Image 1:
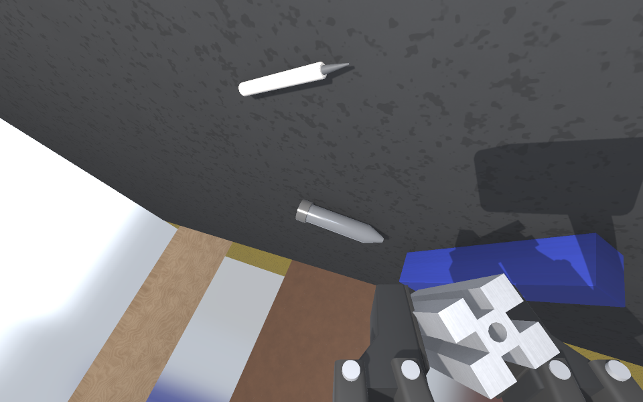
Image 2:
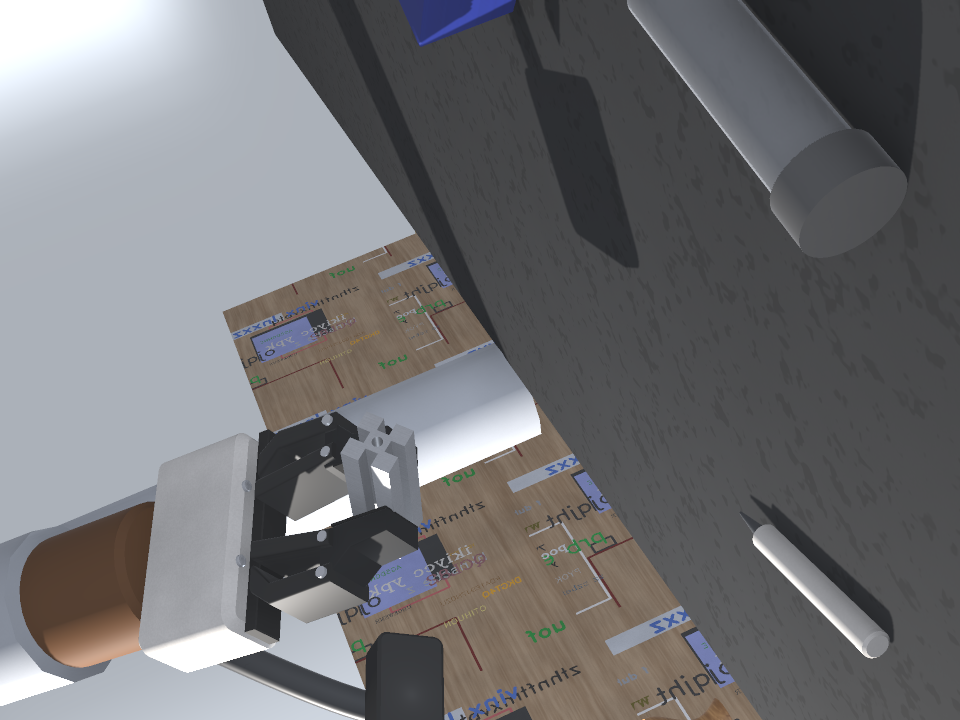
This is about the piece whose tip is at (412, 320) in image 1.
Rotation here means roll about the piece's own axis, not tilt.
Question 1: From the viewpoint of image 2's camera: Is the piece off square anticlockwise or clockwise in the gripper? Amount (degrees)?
28° clockwise
